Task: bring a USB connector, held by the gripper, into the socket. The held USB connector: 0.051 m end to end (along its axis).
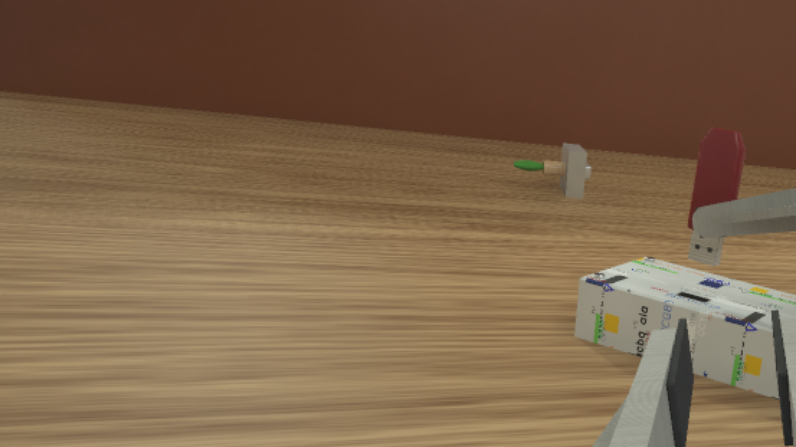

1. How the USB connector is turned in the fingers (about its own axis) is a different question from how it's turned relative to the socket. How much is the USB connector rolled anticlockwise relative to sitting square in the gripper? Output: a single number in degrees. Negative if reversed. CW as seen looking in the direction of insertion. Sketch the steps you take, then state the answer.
Across its tip, its midline runs from (689, 258) to (717, 265)
Square in the fingers, that would run from (689, 258) to (717, 265)
So it's rolled about 0°
=> 0
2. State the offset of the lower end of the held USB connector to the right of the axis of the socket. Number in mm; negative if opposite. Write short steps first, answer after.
Tip at (703, 262), socket at (693, 297)
Gap along the axis ≈ 14.1 mm
Pushed straight in, it lands at (698, 296)
Its miss has a component of 5.0 px to the right
Scale that way ≈ 2.55 px/mm
Offset = 5.0 / 2.55 = 2.0 mm
=> 2.0
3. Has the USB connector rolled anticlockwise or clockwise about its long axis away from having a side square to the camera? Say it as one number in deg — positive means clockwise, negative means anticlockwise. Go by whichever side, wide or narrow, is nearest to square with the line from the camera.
23
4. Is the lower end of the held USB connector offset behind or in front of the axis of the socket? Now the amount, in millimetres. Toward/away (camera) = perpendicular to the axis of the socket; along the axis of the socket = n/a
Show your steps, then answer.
Tip at (703, 262), socket at (693, 297)
Gap along the axis ≈ 14.1 mm
Pushed straight in, it lands at (698, 296)
Its miss has a component of 1.7 px away from the viewer
Scale that way ≈ 0.73 px/mm
Offset = 1.7 / 0.73 = 2.3 mm
=> Behind, 2.3 mm
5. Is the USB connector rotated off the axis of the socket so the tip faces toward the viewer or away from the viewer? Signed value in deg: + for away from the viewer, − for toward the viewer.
-2
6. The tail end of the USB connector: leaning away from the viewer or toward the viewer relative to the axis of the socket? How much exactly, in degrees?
Away, 2 deg
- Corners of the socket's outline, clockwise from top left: (676, 294), (682, 292), (710, 299), (705, 302)
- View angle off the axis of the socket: 73 deg
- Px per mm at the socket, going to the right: 2.6
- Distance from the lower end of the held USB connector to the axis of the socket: 3.1 mm
